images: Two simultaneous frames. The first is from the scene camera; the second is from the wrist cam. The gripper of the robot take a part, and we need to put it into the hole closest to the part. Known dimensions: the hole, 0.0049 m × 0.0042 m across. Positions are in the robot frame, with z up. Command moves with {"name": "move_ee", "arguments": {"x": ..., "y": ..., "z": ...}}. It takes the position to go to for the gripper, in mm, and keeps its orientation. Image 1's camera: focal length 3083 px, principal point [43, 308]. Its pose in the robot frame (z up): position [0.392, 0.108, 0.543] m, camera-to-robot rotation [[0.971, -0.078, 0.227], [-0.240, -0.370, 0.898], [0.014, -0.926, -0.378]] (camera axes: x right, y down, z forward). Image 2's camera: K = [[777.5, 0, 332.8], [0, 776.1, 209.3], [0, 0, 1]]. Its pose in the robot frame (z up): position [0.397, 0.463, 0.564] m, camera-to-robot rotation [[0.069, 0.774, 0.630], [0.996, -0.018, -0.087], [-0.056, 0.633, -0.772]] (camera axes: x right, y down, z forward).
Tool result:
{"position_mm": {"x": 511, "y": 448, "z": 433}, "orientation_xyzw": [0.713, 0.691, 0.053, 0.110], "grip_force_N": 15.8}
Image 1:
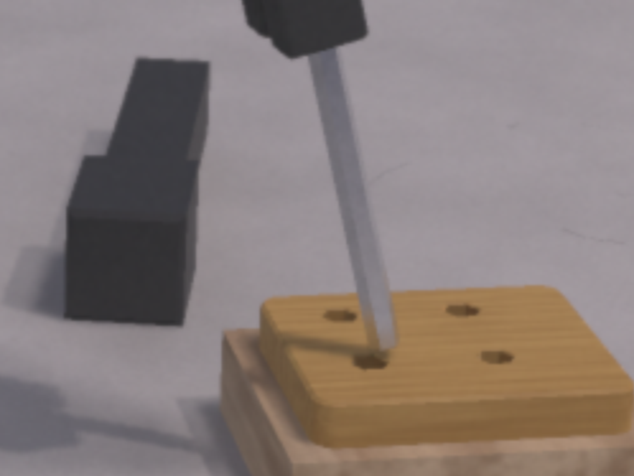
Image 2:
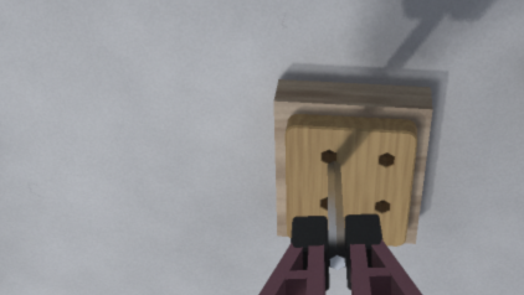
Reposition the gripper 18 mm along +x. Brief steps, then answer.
Now at {"x": 511, "y": 448, "z": 433}
Move by {"x": 18, "y": 0, "z": 0}
x: 511 + 18 = 529
y: 448 + 0 = 448
z: 433 + 0 = 433
Final answer: {"name": "move_ee", "arguments": {"x": 529, "y": 448, "z": 433}}
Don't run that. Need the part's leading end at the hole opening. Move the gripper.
{"name": "move_ee", "arguments": {"x": 509, "y": 447, "z": 432}}
